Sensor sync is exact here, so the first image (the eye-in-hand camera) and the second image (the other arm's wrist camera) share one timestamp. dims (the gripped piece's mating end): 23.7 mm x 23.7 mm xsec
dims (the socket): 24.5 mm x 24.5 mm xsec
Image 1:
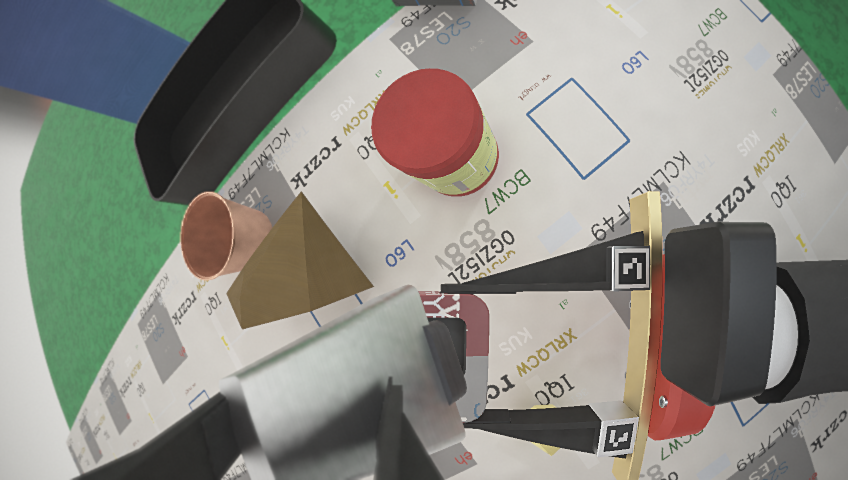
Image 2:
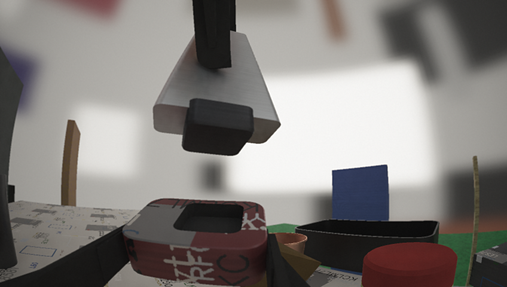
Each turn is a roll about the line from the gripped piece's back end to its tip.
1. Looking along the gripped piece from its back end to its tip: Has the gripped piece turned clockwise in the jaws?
no
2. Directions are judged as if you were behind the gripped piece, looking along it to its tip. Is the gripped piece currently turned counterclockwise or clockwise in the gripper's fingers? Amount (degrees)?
counterclockwise, 22 degrees
